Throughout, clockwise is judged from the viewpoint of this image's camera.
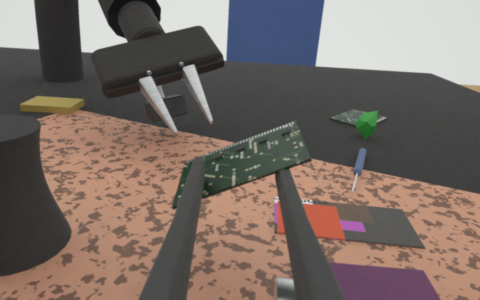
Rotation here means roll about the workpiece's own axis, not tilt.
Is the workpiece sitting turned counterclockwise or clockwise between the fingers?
Counterclockwise
